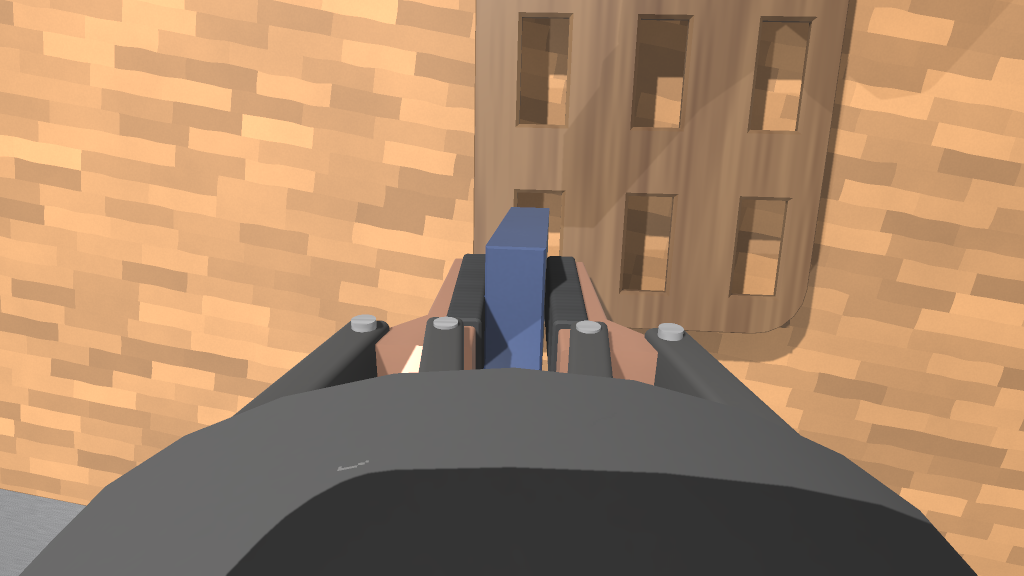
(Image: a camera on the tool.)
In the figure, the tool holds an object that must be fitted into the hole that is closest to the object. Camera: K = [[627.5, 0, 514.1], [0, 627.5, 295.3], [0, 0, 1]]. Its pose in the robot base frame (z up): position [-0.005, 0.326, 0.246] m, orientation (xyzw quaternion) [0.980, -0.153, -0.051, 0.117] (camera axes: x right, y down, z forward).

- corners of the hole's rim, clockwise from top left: (517, 192), (561, 194), (557, 288), (514, 287)
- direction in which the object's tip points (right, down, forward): [0.06, -0.24, 0.97]
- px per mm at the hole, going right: 2.5

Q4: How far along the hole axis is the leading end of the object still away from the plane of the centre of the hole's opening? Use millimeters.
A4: Can't tell exactly when looking along the axis: probably 17 to 43 mm. A side view would help.
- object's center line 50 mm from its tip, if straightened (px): (520, 293)
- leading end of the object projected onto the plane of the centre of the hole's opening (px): (533, 238)

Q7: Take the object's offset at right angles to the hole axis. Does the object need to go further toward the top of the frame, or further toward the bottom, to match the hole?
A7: Further toward the bottom

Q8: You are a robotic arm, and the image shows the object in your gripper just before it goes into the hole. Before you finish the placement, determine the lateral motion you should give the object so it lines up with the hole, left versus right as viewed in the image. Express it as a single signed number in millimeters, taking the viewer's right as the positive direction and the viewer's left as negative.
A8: +2 mm

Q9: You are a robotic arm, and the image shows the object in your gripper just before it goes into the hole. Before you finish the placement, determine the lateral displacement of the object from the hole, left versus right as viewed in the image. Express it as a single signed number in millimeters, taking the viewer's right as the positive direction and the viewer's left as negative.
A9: -2 mm

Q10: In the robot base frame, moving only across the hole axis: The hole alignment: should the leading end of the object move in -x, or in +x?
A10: +x

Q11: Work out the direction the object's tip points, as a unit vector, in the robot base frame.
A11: [0.00, -0.01, -1.00]

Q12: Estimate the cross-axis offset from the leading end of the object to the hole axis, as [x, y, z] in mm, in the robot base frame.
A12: [1.4, -1.7, 0.0]

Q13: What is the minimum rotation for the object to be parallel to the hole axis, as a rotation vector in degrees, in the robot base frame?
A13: [0, 0, 0]

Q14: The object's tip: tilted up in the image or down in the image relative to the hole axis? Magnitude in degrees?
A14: down, 0.4 deg

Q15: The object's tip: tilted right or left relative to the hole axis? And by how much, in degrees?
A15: left, 0.1 deg
